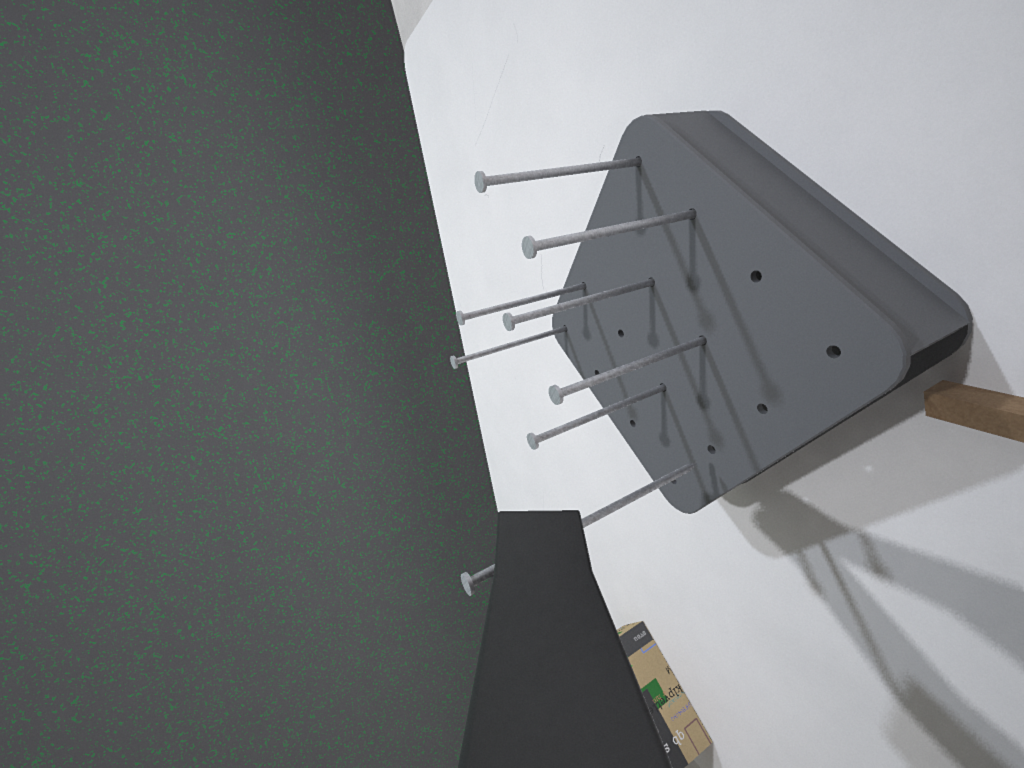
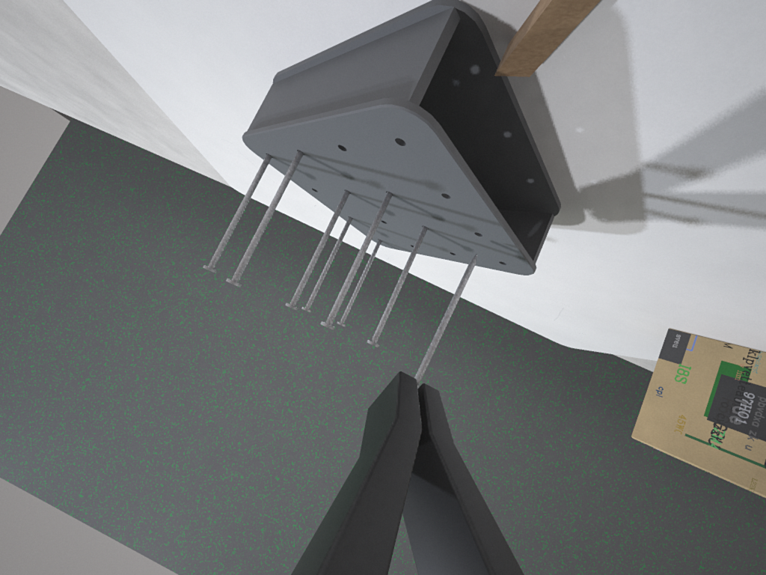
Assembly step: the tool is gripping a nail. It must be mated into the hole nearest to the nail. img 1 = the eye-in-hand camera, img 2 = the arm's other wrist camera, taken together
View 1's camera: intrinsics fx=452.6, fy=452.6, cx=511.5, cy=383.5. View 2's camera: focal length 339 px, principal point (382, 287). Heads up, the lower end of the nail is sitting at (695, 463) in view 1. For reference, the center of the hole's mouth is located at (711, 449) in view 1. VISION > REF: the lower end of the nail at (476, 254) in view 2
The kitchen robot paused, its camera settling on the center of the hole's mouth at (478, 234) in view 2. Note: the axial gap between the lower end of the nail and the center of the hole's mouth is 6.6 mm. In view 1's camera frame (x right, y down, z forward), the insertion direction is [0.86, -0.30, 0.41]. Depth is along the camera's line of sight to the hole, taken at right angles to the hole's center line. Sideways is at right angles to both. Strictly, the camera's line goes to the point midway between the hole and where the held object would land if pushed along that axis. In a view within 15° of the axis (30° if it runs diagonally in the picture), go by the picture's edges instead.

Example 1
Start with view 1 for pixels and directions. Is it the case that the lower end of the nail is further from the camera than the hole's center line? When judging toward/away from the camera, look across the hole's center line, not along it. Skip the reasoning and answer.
yes
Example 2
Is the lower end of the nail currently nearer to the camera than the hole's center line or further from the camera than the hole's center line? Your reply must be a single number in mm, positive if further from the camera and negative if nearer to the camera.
2
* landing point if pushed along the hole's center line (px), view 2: (483, 237)
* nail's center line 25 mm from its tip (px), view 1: (637, 494)
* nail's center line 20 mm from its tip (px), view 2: (453, 303)
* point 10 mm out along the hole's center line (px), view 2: (467, 259)
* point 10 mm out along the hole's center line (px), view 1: (688, 461)
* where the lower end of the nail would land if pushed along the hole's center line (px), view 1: (710, 455)
